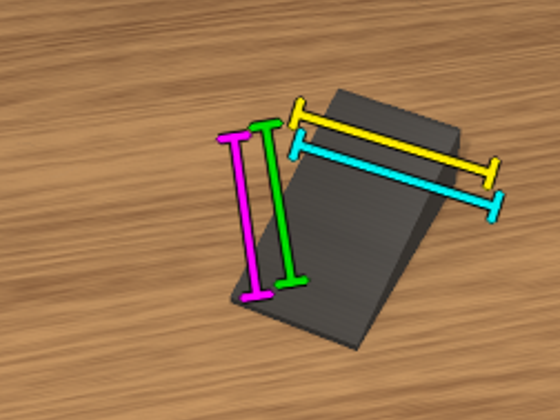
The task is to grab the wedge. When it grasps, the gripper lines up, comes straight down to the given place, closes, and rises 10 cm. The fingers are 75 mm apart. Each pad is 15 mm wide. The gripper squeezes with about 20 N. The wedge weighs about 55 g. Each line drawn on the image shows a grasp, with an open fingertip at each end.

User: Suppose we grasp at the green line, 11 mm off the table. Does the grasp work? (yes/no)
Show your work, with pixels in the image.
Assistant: Open fingertips: [265, 125] and [291, 282]
Way in: clear.
The fingers overlap it by 6 mm from their tips.
They meet a corner or a slope.
That's too steep for friction to hold.
Answer: no
